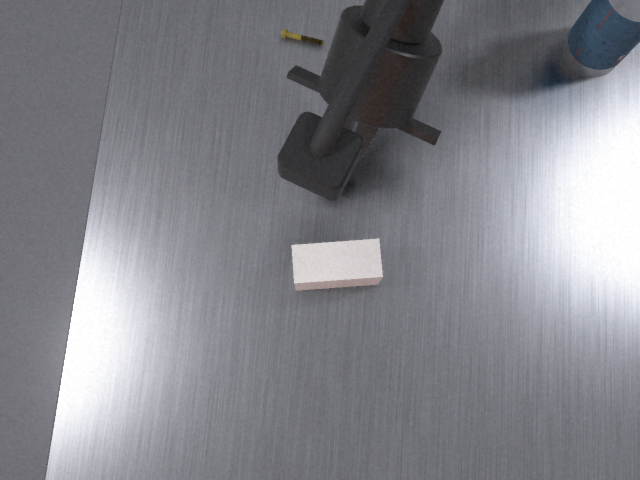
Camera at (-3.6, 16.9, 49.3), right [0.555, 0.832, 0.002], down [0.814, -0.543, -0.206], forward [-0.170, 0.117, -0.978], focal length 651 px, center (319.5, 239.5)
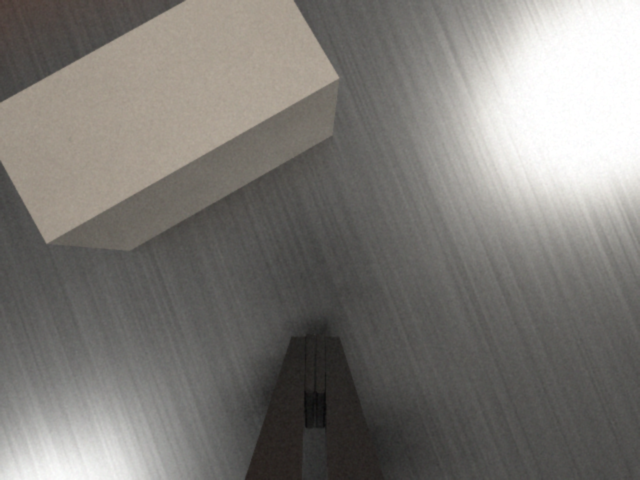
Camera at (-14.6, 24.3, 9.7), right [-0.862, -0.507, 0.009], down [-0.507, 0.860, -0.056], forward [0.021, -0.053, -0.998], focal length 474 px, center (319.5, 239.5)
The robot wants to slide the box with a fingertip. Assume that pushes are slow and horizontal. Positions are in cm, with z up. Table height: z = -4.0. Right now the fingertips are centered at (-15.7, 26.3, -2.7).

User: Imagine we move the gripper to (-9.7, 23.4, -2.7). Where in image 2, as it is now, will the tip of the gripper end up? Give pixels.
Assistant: (177, 143)

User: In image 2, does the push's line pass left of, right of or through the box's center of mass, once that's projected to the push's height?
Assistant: Left of it

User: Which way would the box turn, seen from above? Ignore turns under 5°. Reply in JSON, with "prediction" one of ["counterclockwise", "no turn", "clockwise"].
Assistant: {"prediction": "clockwise"}

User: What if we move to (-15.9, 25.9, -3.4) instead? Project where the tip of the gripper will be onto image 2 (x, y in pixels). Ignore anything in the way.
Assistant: (329, 341)
